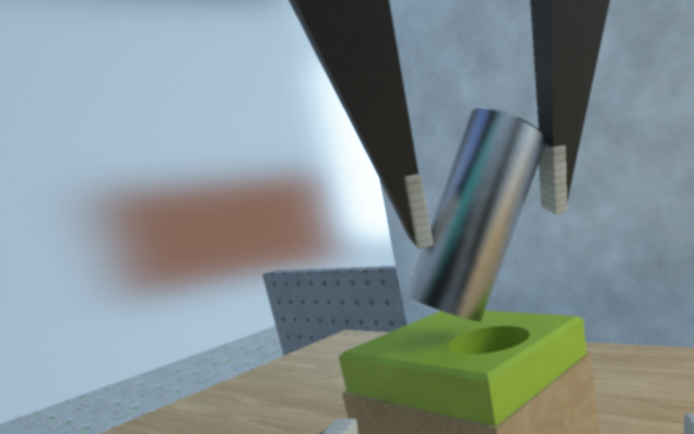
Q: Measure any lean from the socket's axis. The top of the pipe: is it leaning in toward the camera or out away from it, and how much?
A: Out away from the camera, 9 degrees
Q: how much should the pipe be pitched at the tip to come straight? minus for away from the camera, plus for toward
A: -9°
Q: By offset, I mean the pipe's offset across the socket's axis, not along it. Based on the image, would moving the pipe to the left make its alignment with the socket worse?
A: Yes
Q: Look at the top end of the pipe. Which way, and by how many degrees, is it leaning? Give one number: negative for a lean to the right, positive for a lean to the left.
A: -29°
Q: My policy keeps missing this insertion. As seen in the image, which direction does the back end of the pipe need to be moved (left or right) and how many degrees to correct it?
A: Left, 29 degrees
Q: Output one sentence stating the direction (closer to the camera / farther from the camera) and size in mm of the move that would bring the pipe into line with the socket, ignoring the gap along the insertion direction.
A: Move it 5.5 mm closer to the camera.
